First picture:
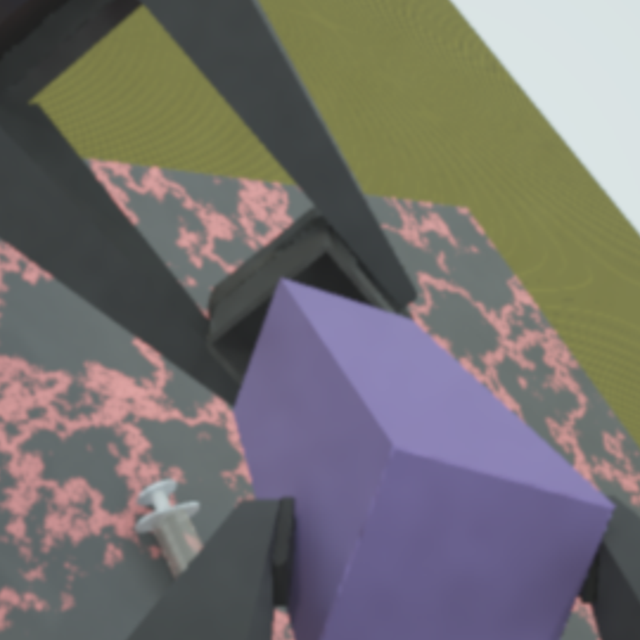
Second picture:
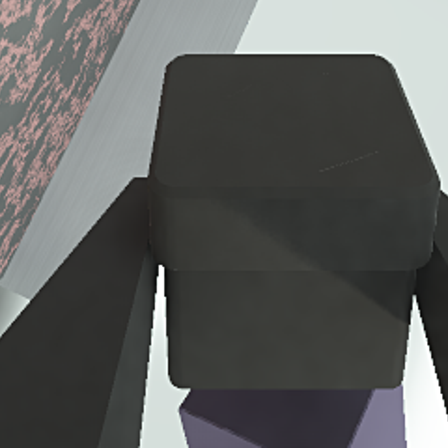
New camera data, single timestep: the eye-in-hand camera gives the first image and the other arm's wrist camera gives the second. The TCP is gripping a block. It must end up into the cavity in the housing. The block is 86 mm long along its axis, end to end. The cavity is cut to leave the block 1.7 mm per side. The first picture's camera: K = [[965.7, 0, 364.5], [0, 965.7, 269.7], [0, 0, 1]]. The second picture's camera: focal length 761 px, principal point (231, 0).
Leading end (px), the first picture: (323, 365)
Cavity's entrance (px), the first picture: (316, 351)
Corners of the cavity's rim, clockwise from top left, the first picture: (210, 344), (326, 250), (419, 359), (306, 447)
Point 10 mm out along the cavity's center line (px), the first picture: (318, 368)
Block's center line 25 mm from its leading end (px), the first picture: (349, 407)
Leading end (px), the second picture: (291, 369)
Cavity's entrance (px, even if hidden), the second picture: (279, 298)
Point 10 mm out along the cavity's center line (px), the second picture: (278, 343)
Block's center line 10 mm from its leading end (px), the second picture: (297, 408)
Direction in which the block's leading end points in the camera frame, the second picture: [-0.14, -0.89, -0.43]
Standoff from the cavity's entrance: 14.4 mm
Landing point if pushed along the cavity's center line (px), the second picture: (294, 304)
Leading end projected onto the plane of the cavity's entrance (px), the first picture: (320, 340)
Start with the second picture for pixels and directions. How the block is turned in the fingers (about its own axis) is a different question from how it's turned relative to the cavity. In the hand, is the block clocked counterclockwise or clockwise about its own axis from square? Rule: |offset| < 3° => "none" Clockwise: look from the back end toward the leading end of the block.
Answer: Clockwise
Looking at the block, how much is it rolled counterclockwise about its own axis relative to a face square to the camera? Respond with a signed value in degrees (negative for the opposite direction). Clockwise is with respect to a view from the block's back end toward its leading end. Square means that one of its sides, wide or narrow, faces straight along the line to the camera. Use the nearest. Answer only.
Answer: +34
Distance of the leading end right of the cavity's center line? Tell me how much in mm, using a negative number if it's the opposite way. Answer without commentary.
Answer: +2.3
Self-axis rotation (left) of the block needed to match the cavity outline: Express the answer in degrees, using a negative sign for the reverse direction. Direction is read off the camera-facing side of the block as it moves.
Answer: -30
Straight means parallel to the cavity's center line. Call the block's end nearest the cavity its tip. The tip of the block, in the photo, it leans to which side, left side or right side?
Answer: left
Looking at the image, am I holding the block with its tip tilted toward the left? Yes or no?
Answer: Yes
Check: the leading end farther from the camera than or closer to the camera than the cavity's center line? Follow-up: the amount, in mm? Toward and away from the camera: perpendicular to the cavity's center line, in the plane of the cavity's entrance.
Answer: 1.1 mm closer
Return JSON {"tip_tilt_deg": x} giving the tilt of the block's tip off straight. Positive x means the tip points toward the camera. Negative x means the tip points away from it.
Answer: {"tip_tilt_deg": 3}
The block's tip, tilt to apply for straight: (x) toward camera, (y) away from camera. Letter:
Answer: y
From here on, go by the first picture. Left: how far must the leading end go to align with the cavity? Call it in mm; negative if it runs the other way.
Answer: +1.1
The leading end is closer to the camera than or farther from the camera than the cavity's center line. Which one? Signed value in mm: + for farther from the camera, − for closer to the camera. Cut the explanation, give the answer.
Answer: -2.3
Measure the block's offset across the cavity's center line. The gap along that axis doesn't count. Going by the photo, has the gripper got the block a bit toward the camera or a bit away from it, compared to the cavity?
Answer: A bit toward the camera, 2.3 mm.
